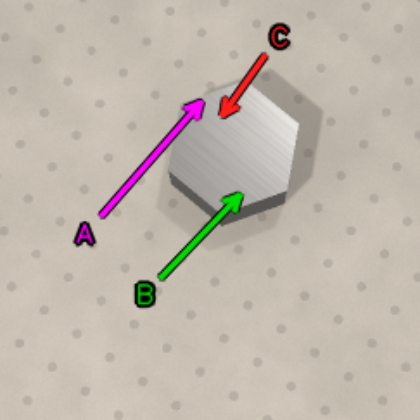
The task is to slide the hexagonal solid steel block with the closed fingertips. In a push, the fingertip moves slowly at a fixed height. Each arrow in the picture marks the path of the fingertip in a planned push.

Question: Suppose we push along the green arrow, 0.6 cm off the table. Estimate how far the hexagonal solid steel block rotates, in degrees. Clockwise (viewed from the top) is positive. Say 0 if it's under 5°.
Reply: -22
